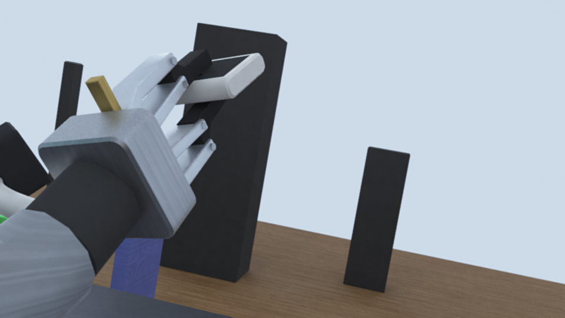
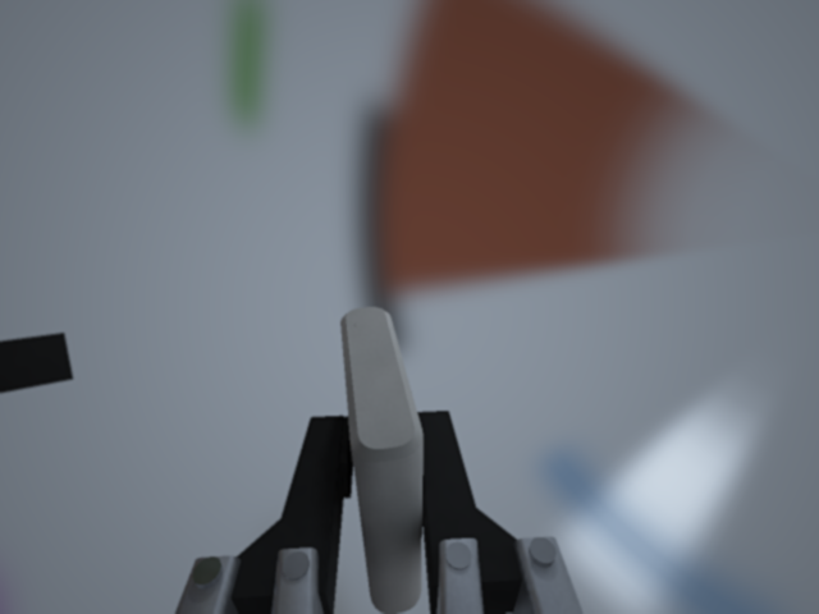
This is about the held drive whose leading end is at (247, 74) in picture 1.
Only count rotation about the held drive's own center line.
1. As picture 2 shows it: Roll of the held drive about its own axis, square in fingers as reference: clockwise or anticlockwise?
anticlockwise

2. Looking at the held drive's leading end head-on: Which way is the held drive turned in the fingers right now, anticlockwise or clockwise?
clockwise

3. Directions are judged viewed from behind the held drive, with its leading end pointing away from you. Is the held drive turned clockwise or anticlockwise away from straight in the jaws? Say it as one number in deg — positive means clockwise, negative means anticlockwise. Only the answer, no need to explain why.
-8

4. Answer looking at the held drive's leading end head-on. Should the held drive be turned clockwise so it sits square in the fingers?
no

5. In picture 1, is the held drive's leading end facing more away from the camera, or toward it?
toward
